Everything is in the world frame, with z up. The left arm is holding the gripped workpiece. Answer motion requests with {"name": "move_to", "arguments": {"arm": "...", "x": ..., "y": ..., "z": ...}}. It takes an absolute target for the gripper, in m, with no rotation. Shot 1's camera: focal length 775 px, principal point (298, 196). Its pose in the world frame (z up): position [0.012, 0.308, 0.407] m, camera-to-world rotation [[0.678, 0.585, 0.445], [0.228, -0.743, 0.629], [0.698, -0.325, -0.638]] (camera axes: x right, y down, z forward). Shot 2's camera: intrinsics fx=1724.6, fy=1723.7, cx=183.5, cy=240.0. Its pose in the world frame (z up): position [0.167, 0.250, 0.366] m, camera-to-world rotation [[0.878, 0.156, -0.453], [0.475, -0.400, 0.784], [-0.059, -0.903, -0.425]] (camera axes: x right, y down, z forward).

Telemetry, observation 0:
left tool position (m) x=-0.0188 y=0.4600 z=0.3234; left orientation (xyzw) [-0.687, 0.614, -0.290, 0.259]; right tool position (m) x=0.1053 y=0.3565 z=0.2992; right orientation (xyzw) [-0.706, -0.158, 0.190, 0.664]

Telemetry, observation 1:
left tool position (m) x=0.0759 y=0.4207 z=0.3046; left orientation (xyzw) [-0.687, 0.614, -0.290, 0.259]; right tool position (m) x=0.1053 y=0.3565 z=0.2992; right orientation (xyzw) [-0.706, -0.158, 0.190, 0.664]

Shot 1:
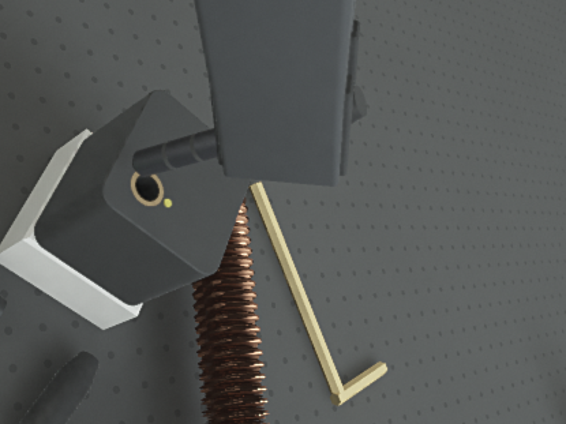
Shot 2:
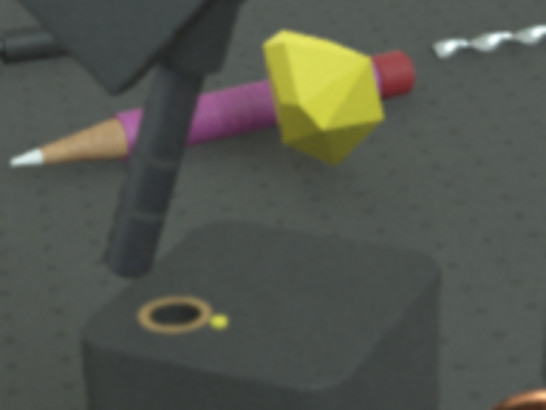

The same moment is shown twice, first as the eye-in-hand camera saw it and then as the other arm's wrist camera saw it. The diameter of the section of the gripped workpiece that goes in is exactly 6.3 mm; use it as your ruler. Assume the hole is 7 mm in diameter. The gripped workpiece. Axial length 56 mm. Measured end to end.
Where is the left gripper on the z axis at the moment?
0.3046 m
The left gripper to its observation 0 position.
{"name": "move_to", "arguments": {"arm": "left", "x": -0.0188, "y": 0.4600, "z": 0.3234}}
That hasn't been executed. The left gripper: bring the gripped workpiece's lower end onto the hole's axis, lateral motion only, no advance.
{"name": "move_to", "arguments": {"arm": "left", "x": 0.0825, "y": 0.4212, "z": 0.3046}}
